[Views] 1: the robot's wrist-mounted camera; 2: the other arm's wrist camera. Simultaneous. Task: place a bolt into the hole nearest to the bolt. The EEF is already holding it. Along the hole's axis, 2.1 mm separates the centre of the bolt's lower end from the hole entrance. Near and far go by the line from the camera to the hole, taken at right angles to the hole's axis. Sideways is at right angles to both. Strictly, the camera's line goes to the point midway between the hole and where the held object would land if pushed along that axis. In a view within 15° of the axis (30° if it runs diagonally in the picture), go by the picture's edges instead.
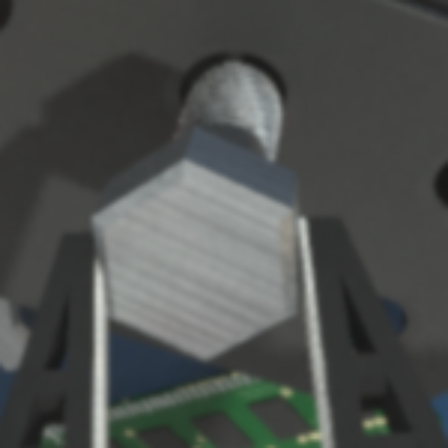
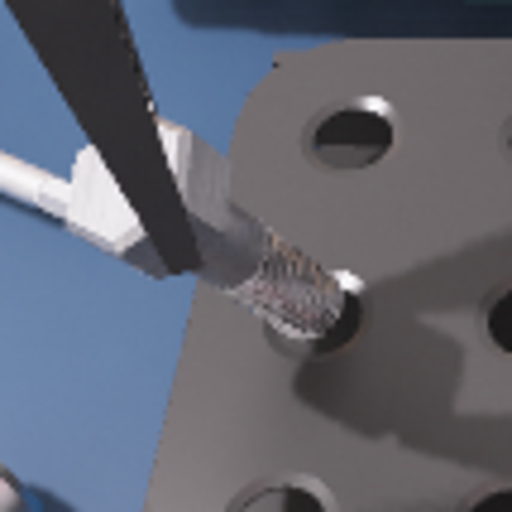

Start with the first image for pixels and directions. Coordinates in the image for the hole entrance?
(232, 98)
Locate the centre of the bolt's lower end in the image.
(234, 107)
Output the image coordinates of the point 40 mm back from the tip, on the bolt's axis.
(197, 255)
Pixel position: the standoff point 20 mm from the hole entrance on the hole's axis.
(221, 212)
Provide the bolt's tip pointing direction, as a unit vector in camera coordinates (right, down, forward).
[0.21, -0.50, 0.84]
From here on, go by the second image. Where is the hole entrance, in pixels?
(318, 315)
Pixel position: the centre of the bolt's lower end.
(312, 306)
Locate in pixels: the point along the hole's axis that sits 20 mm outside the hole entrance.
(283, 237)
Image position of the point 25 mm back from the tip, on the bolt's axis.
(210, 236)
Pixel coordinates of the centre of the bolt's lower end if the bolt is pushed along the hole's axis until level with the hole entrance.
(316, 314)
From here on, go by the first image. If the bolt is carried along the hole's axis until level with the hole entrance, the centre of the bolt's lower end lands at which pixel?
(235, 96)
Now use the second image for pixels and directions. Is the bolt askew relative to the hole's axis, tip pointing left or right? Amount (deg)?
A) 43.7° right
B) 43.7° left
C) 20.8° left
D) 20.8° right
D
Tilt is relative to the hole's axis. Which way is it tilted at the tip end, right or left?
right
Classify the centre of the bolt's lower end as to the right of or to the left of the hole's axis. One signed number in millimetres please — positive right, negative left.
-0.2
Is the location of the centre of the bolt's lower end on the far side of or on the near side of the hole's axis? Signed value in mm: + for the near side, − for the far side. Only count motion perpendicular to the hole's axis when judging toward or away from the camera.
-0.4
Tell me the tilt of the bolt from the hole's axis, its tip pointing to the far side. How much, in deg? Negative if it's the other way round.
0.2
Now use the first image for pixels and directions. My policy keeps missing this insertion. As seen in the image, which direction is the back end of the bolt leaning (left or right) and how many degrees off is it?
Left, 3.2 degrees
